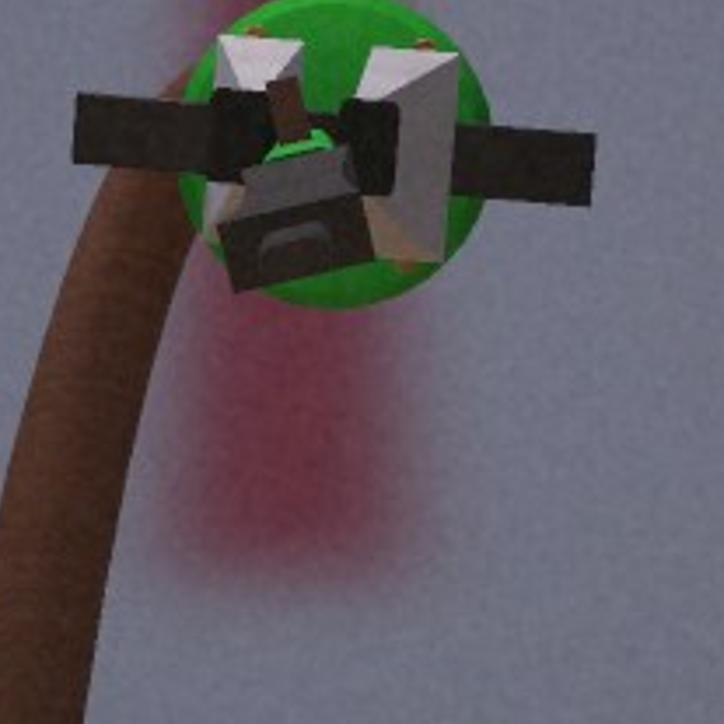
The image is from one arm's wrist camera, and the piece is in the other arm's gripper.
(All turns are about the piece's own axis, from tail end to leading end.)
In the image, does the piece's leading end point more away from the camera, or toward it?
toward
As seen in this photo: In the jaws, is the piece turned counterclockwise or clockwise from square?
counterclockwise
